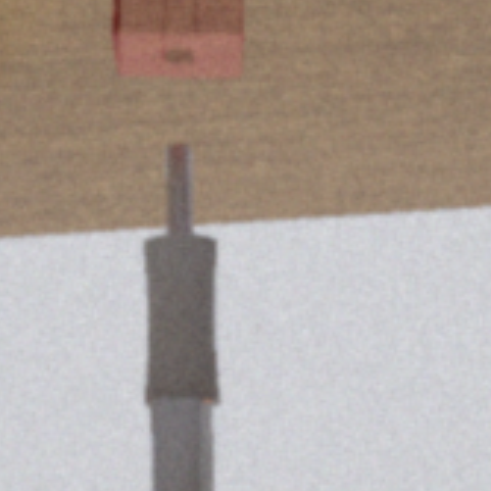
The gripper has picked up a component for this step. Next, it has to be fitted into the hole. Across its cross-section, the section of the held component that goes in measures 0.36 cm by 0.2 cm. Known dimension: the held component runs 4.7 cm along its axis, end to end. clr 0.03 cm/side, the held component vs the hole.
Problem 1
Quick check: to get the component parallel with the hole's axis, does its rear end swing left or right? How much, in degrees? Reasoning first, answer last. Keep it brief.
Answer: Leading end at (179, 149)
20 mm back along its center line: (182, 398)
If it were straight, that would be at (173, 398)
The difference has a component of 8.9 px right
At about 12.84 px/mm, that's 8.9 / 12.84 = 0.7 mm
Its rear end leans asin(0.7 / 20) = 2° that way, so its leading end points left
So: 2° left
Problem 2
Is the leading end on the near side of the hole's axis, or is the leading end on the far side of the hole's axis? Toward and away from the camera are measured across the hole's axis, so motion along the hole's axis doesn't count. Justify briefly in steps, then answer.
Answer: Leading end at (179, 149), hole at (178, 56)
Gap along the axis ≈ 6.7 mm
Pushed straight in, it lands at (180, 70)
Its miss has a component of 13.9 px to the far side
Scale that way ≈ 3.56 px/mm
Offset = 13.9 / 3.56 = 3.9 mm
So: Far side
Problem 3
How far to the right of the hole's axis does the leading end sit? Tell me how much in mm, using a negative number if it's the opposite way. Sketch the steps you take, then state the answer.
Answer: Leading end at (179, 149), hole at (178, 56)
Gap along the axis ≈ 6.7 mm
Pushed straight in, it lands at (180, 70)
Its miss has a component of 2.3 px right
Scale that way ≈ 12.28 px/mm
Offset = 2.3 / 12.28 = 0.2 mm
So: 0.2
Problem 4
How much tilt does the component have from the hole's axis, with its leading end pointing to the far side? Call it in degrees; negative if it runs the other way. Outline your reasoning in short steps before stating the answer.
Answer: Leading end at (179, 149)
20 mm back along its center line: (182, 398)
If it were straight, that would be at (173, 398)
The difference has a component of 0.1 px to the near side
At about 1.65 px/mm, that's 0.1 / 1.65 = 0.1 mm
Its rear end leans asin(0.1 / 20) = 0° that way
So: 0
